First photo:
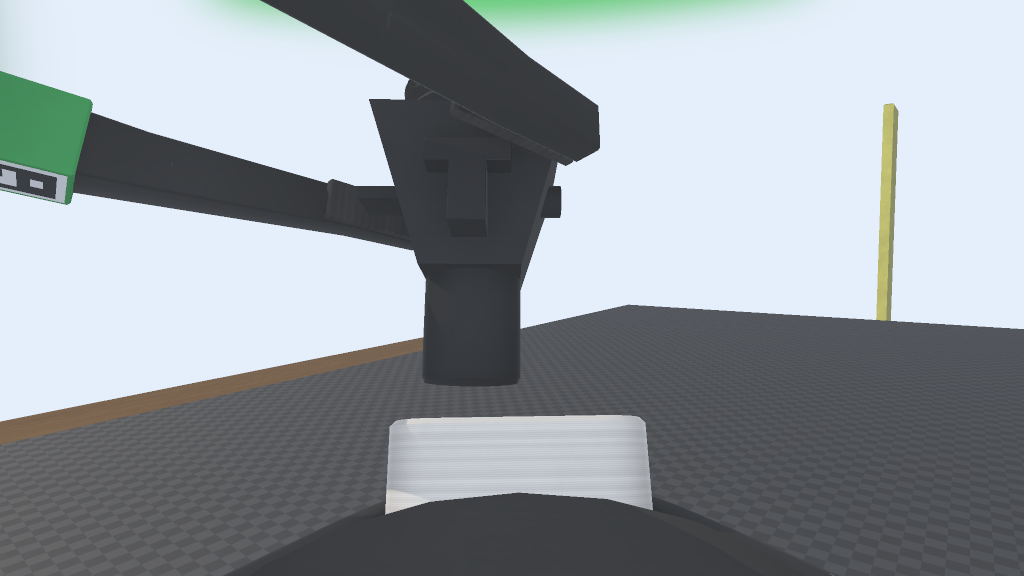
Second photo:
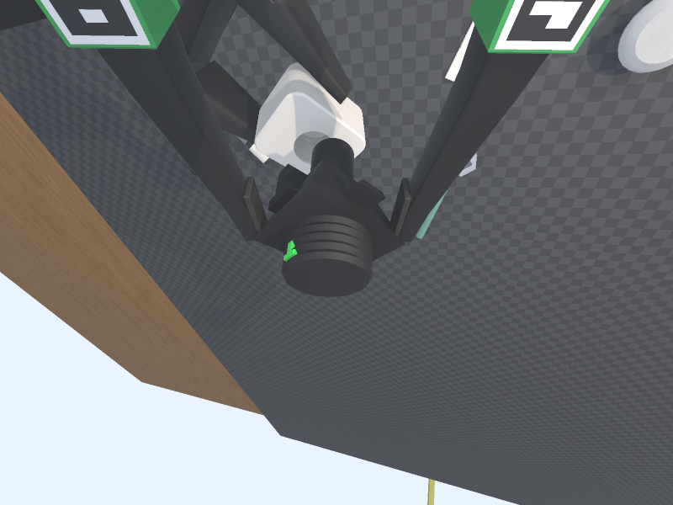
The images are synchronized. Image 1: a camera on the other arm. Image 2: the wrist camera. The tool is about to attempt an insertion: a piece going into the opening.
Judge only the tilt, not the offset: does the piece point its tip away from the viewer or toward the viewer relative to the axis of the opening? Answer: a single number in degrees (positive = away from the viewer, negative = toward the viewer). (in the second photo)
1

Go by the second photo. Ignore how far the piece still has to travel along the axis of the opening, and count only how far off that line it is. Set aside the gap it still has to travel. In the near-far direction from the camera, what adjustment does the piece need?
Move it farther from the camera.

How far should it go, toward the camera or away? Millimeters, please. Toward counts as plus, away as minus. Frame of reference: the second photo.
-4.7 mm

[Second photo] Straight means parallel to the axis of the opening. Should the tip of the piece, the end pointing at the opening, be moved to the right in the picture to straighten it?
No

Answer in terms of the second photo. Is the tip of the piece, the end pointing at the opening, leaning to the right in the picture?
Yes

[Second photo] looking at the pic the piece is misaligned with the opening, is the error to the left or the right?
to the right

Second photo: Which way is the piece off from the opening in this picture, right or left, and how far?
Right, 9.5 mm
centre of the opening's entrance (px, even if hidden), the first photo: (518, 428)
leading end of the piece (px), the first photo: (471, 382)
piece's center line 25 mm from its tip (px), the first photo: (473, 267)
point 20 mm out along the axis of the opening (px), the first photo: (516, 328)
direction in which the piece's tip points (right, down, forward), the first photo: [0.00, 0.97, -0.25]
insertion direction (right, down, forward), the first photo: [0.01, 0.95, -0.31]
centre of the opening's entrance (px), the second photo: (314, 148)
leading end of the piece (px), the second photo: (333, 154)
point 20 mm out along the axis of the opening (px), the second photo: (313, 177)
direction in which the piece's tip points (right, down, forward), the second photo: [0.03, -0.85, 0.52]
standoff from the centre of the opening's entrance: 9.7 mm
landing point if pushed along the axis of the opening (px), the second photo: (332, 141)
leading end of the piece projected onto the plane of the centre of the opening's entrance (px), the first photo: (470, 430)

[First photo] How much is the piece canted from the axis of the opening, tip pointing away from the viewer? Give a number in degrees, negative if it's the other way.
3

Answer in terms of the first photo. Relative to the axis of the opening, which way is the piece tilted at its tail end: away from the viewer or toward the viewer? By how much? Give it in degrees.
3° toward

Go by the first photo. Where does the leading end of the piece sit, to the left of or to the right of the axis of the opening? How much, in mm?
9.4 mm left

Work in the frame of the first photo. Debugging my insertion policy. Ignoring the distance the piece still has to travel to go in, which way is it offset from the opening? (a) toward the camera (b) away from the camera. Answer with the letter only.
b
